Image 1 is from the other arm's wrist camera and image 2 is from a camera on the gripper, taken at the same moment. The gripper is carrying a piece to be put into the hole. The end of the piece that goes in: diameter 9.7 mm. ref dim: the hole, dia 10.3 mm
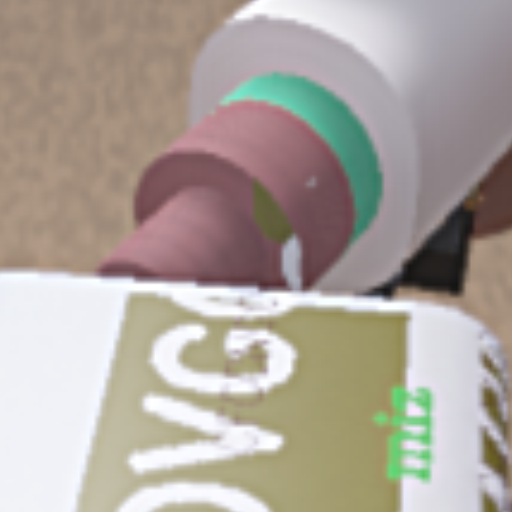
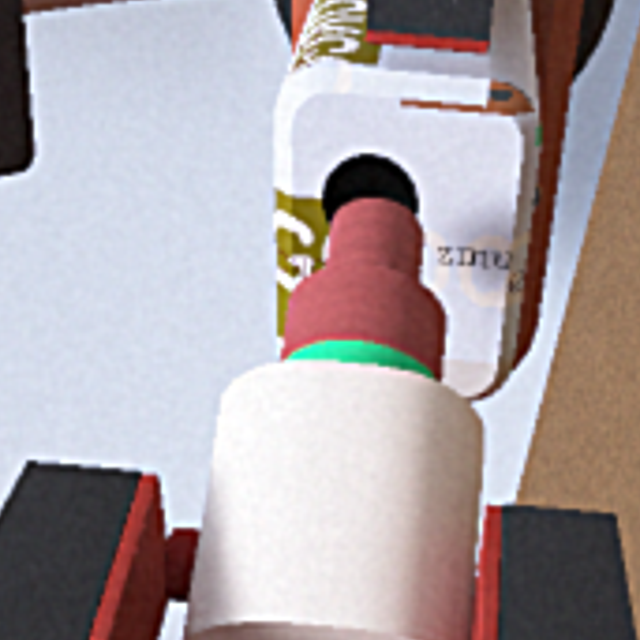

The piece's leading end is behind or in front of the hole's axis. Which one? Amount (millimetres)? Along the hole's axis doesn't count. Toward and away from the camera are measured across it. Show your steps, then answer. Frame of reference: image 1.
Image 1: tip at (141, 314), hole at (142, 391)
Image 2: tip at (378, 230), hole at (370, 202)
Let g be the gap along the axis, d the offset away from image 1's camera, and s the offset to the right in image 1
s ≈ -1.3 mm
In image 1 it looks 5.6 mm out along the axis: 0.64 g - 0.77 d - 0.01 s = 5.6
In image 2 it looks 1.3 mm across the axis (right is positive): 0.94 d + 0.35 s = 1.3
Solving: g = 11.0 mm, d = 1.9 mm
=> Behind, 1.9 mm
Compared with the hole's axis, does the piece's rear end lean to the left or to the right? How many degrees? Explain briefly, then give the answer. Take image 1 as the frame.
Tip at (141, 314)
30 mm back along its center line: (332, 133)
If it were straight, that would be at (188, 110)
The difference has a component of 142.8 px to the right
At about 11.49 px/mm, that's 142.8 / 11.49 = 12.4 mm
Its rear end leans asin(12.4 / 30) = 24° that way, so its tip points to the left
=> Right, 24°
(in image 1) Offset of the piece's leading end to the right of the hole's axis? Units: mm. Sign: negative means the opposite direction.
-1.3
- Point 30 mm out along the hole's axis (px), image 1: (192, 162)
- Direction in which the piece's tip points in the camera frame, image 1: [-0.49, 0.65, -0.58]
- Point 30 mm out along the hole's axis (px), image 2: (347, 332)
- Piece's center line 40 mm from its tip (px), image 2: (336, 579)
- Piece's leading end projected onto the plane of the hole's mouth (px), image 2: (384, 189)
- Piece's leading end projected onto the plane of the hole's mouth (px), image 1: (119, 406)
